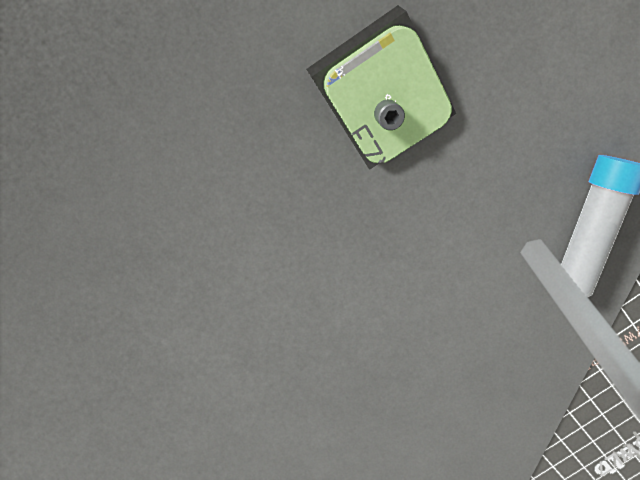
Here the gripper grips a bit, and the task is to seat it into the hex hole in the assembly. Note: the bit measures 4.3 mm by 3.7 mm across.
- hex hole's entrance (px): (392, 117)
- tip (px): (532, 248)
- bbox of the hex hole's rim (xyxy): [384, 110, 399, 124]
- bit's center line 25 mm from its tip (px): (621, 365)
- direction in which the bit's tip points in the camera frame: [-0.08, -0.56, 0.82]
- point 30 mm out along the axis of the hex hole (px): (423, 146)
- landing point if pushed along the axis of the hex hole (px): (392, 117)
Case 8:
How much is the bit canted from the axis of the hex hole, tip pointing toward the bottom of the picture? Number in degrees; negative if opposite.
-6
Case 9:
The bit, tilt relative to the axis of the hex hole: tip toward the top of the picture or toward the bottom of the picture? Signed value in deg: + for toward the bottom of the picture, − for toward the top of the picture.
-6
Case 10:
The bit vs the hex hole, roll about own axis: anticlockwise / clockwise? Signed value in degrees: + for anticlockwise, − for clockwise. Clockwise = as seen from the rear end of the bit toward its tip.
10
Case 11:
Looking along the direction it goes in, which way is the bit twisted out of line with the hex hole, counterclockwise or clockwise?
It's twisted 10° counterclockwise out of line.
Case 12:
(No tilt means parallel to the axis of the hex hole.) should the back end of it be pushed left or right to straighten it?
right
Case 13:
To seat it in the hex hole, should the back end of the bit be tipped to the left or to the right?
right
